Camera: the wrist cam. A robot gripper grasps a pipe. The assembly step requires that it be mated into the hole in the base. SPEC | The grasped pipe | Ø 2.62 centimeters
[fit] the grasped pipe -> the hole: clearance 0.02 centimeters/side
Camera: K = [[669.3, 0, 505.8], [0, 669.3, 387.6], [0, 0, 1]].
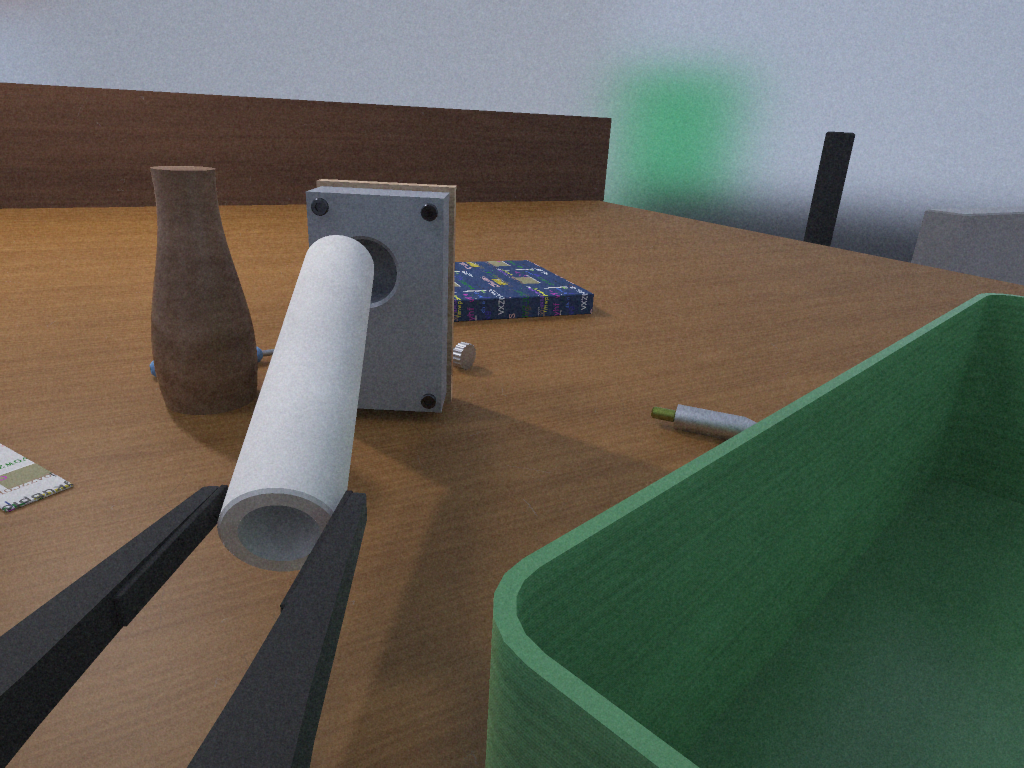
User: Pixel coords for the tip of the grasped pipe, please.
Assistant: (339, 267)
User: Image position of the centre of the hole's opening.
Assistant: (363, 272)
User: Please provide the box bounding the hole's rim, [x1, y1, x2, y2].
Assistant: [331, 239, 395, 304]
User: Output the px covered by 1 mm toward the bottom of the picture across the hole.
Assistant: 2.4
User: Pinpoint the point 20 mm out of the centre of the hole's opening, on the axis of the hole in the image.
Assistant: (352, 283)
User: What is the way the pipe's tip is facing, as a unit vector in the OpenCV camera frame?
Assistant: [-0.11, -0.57, 0.81]
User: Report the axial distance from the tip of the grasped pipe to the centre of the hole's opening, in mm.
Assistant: 14.4 mm
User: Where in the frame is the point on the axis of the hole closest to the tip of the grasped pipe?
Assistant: (355, 280)
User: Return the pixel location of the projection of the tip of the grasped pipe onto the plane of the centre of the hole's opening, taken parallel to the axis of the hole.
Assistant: (348, 260)
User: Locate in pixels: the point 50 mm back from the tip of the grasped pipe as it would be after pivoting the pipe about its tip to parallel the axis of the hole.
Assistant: (300, 299)
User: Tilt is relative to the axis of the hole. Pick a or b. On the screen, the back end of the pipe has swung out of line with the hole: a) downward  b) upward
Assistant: a
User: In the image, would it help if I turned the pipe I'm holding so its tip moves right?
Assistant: Yes
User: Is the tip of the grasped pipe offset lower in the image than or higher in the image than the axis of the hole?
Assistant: higher
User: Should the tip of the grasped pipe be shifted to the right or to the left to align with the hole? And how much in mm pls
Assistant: right, 5.8 mm
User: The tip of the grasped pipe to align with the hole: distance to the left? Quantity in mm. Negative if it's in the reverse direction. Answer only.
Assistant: -5.8
